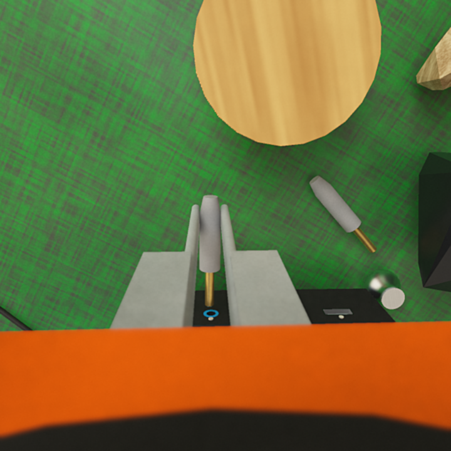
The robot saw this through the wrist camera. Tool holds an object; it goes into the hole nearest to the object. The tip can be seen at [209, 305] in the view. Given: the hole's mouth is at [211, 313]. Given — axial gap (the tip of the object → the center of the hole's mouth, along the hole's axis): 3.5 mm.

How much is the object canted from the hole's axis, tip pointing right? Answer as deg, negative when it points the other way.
-1
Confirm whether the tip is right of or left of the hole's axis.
left
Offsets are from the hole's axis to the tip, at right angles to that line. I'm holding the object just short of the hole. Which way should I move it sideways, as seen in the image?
Right.
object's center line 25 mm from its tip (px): [209, 253]
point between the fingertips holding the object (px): [210, 214]
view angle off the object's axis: 61°
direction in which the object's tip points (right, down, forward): [-0.02, 0.95, 0.30]
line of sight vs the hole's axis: 61°
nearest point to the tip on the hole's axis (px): [210, 306]
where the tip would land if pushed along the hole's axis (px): [209, 312]
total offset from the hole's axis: 1.2 mm
